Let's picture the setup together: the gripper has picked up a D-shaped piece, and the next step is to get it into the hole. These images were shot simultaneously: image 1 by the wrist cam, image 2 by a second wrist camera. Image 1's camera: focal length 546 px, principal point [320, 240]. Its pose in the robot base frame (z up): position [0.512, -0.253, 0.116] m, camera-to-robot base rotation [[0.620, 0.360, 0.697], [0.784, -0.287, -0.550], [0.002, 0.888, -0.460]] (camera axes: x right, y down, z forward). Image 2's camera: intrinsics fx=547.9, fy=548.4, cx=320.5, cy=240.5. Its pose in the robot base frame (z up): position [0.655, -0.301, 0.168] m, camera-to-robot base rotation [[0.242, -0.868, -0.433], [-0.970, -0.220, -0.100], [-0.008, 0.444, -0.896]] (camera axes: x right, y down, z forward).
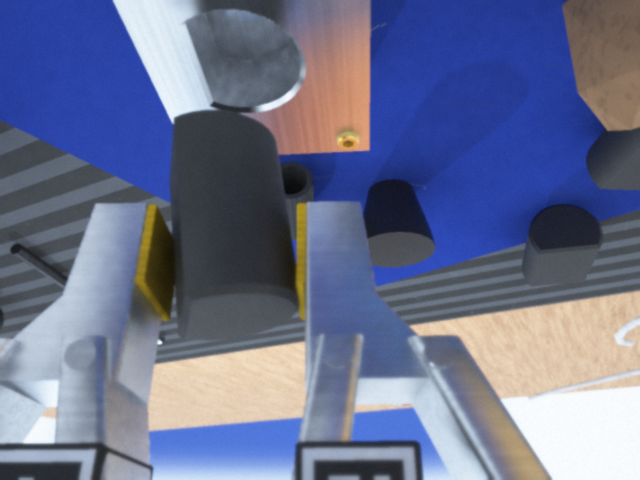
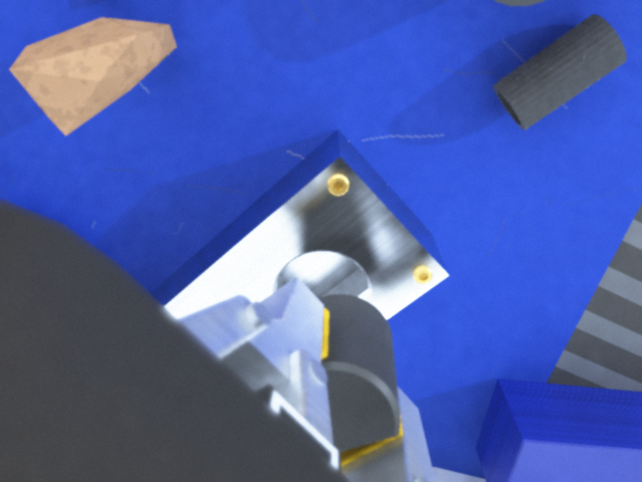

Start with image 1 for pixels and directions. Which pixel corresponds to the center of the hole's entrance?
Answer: [236, 67]
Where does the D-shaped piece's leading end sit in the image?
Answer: [210, 149]
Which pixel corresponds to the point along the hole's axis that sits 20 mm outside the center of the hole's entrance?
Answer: [230, 141]
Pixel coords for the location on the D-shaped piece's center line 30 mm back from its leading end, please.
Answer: [223, 284]
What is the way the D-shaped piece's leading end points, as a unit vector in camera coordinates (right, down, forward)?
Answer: [-0.16, -0.89, 0.42]
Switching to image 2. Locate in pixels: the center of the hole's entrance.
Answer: [322, 294]
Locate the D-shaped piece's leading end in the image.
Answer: [341, 339]
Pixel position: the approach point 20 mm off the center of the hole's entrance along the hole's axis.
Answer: [321, 334]
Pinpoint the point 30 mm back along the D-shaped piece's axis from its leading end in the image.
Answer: [335, 404]
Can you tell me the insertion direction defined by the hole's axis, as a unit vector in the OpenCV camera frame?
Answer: [0.01, -0.44, 0.90]
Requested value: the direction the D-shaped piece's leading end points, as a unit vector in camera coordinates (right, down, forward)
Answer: [0.08, -0.30, 0.95]
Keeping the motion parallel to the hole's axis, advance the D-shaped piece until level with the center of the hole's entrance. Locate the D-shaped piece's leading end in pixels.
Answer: [339, 299]
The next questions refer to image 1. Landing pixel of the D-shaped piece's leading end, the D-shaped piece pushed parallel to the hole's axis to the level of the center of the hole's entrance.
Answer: [218, 77]
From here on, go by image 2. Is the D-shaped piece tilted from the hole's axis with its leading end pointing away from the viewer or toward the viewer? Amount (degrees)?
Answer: away, 9 degrees
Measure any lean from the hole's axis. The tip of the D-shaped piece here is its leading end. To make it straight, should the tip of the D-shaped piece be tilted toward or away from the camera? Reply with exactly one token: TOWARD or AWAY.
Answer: TOWARD
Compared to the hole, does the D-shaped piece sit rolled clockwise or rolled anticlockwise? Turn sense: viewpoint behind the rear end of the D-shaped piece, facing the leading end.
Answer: clockwise
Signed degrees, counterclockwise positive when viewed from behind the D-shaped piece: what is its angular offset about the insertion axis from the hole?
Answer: -20
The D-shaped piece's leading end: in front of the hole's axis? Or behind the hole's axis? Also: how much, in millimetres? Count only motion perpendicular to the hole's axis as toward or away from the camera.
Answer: behind, 1.8 mm
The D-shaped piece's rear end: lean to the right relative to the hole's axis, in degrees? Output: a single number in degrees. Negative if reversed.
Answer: -4
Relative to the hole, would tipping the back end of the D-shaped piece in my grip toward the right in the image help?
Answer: Yes
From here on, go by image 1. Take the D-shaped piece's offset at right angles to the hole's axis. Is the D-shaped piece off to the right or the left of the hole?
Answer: It's off to the left.
